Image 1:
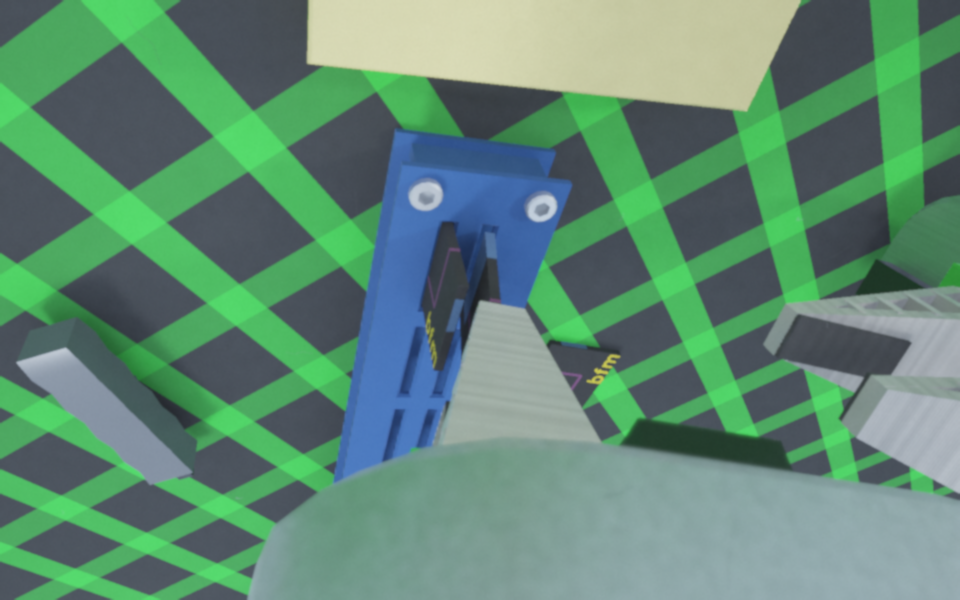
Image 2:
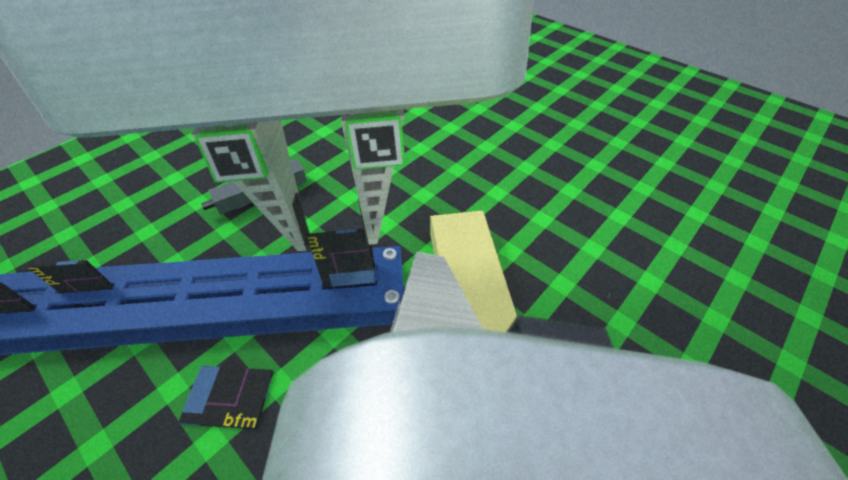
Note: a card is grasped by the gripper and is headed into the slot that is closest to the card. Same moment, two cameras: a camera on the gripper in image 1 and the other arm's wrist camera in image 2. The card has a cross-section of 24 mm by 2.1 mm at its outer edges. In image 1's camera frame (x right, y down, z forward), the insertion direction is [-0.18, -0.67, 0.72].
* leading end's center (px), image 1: (476, 274)
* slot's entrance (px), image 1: (475, 271)
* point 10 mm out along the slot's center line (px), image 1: (484, 302)
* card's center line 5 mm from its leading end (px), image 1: (477, 289)
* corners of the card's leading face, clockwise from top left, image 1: (485, 231), (494, 233), (468, 312), (459, 310)
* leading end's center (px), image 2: (349, 283)
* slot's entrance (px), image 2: (349, 284)
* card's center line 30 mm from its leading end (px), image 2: (336, 235)
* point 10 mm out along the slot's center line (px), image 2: (346, 271)
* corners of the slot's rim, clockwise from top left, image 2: (323, 283), (376, 279), (376, 284), (323, 288)
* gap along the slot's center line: 0.7 mm
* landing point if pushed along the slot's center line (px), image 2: (349, 284)
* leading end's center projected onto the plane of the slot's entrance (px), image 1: (475, 272)

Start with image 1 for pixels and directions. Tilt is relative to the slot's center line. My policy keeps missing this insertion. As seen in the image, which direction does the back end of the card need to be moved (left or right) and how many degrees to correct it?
Right, 8 degrees

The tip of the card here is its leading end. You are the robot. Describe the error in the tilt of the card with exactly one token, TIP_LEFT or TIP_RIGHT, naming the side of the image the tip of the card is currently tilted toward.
TIP_RIGHT
